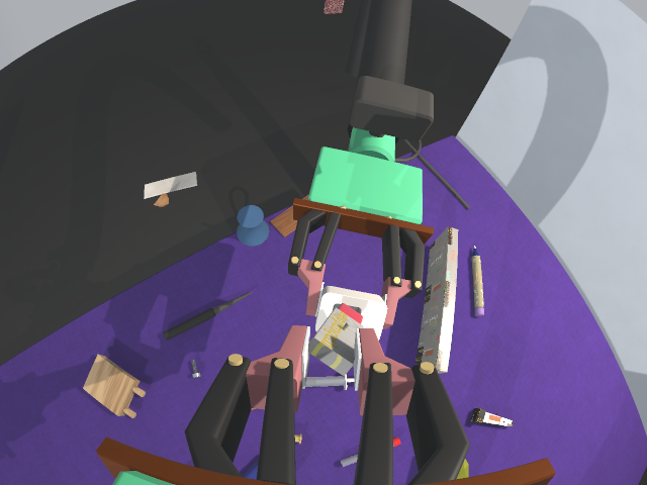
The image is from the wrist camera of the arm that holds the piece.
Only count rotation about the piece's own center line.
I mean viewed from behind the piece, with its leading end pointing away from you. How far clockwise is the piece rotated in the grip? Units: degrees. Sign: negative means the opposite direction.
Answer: 31
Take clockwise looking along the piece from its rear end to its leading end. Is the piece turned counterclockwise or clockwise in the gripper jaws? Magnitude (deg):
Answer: Clockwise, 31 deg
